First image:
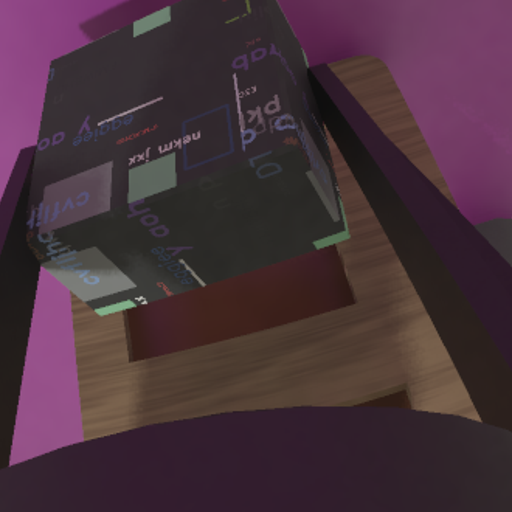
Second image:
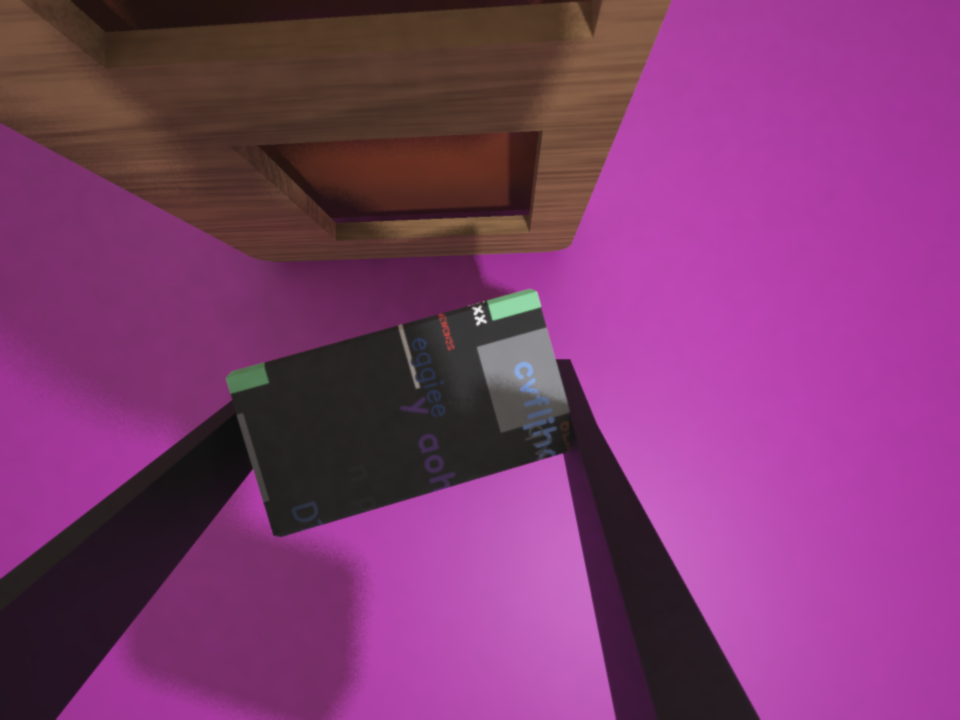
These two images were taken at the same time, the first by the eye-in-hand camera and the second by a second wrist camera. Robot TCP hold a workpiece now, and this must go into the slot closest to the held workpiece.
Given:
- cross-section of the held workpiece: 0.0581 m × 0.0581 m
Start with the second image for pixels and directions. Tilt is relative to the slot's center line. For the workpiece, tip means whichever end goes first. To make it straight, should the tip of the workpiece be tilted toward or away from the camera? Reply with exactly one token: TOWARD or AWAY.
AWAY
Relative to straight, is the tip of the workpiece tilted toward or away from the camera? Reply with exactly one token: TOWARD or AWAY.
TOWARD
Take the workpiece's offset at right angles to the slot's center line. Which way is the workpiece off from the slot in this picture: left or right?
left
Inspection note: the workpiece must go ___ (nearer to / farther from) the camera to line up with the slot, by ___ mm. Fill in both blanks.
Farther from, 4.8 mm
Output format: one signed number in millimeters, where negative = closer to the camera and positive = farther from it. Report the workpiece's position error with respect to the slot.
-4.8
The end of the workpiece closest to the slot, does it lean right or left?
It leans left.
